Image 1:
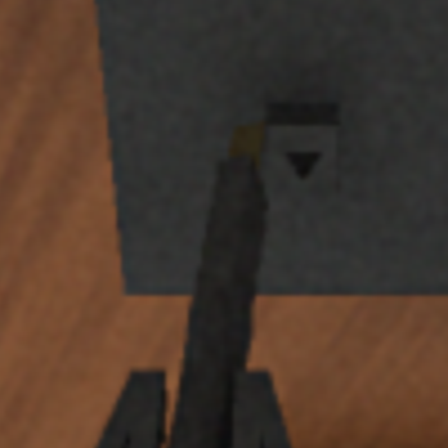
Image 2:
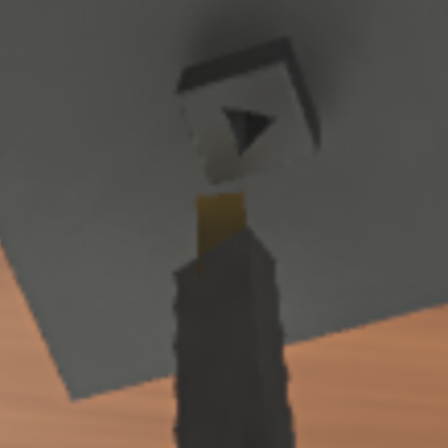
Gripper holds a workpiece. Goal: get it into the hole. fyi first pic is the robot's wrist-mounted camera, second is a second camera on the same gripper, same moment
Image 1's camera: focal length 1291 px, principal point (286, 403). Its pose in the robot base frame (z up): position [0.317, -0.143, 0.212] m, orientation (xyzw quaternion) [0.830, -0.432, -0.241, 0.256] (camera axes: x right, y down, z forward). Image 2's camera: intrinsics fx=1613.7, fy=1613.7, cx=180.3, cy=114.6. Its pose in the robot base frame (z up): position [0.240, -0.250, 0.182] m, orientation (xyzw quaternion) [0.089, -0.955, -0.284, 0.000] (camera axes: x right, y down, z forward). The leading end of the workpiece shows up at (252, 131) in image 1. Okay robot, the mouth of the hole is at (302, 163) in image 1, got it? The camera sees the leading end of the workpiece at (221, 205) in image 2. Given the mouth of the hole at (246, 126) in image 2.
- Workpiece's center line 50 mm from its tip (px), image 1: (209, 390)
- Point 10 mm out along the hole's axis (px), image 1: (303, 200)
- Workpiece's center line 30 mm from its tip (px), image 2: (231, 385)
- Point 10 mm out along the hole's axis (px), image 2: (237, 171)
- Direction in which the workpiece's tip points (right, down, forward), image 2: [0.00, -0.43, 0.90]
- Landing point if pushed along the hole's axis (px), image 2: (221, 203)
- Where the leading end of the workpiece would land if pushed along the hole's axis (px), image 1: (252, 130)

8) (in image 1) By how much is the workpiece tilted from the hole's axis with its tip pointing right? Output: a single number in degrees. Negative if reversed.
4

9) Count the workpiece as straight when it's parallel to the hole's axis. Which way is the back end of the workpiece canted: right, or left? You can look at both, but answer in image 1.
It's canted left.

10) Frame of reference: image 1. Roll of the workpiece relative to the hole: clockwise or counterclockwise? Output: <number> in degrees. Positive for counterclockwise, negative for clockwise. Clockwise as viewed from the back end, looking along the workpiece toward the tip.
15

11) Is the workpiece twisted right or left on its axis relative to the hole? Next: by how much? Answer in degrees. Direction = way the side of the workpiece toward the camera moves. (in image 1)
Left, 15 degrees

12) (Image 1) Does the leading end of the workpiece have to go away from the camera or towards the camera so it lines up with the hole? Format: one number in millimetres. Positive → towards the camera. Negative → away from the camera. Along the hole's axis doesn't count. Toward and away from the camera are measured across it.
-5.0

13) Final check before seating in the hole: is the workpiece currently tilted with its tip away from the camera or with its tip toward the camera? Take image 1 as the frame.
It is tilted with its tip 6° toward the camera.

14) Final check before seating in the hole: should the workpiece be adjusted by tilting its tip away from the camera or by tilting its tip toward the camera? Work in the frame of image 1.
It should be adjusted by tilting its tip 6° away from the camera.

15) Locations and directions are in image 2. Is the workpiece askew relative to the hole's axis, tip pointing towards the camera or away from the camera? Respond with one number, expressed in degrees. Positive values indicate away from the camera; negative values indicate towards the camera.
-1

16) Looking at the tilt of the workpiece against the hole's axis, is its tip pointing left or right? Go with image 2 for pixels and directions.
Left

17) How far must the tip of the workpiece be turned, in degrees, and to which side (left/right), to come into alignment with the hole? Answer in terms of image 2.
7 degrees, right

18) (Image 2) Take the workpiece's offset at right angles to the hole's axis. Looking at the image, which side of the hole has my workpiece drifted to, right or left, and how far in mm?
Left, 0.9 mm

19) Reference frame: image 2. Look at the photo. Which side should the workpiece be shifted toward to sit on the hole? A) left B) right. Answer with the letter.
B
